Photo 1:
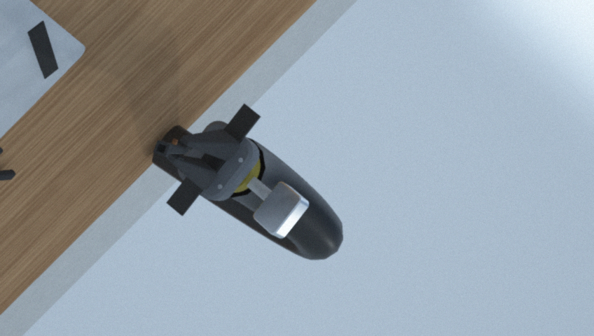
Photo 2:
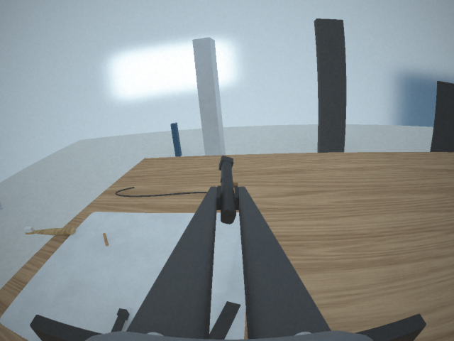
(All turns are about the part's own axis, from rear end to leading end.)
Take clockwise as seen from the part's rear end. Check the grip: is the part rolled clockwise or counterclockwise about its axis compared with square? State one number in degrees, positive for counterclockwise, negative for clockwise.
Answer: -17
